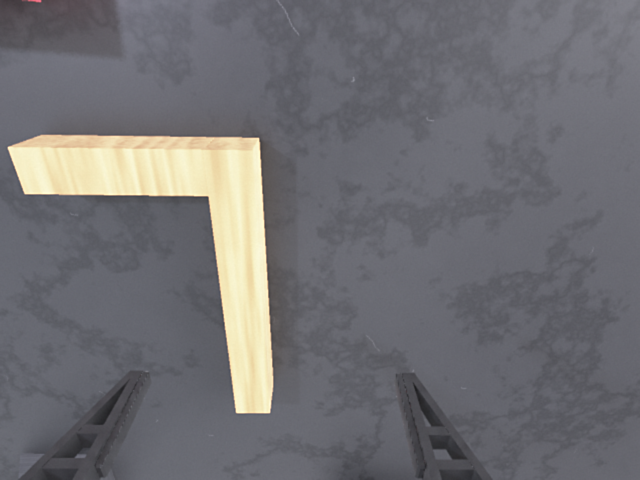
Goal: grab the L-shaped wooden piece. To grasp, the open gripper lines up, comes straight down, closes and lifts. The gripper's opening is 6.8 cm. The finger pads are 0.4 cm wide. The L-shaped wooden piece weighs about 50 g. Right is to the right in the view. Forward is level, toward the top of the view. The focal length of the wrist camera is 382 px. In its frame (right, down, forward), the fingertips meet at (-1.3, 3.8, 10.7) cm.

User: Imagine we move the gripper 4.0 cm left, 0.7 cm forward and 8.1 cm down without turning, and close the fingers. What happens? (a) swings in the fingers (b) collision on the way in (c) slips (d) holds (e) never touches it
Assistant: d

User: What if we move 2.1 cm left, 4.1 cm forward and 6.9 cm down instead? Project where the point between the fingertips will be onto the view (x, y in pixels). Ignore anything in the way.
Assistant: (229, 161)

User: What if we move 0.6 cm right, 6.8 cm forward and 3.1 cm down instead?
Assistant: (291, 103)
